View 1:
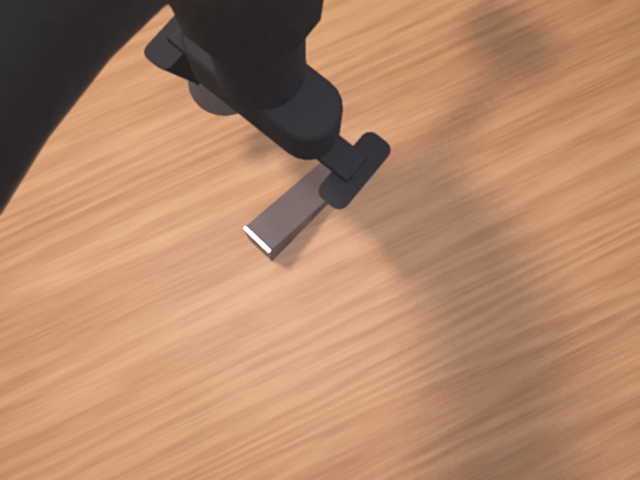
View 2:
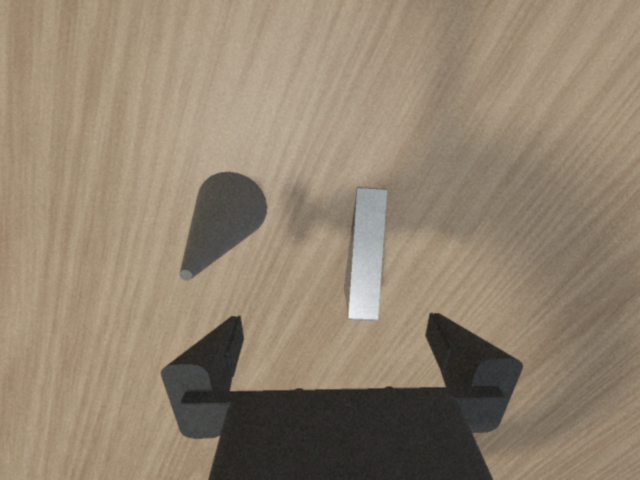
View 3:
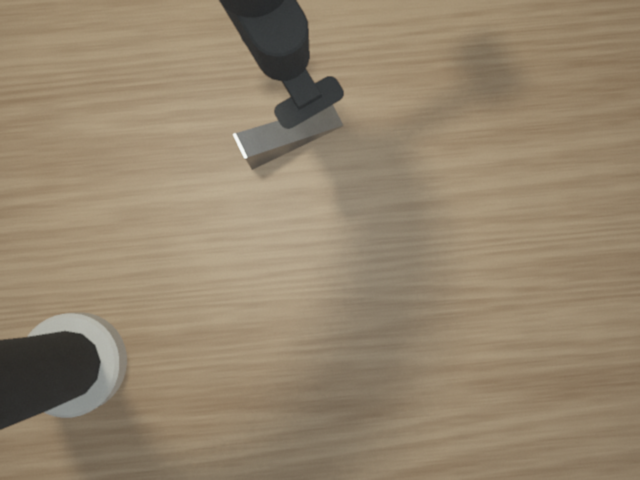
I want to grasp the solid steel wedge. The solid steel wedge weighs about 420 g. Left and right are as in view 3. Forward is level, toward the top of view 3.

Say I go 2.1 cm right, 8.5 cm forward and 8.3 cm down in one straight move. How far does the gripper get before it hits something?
About 3.0 cm
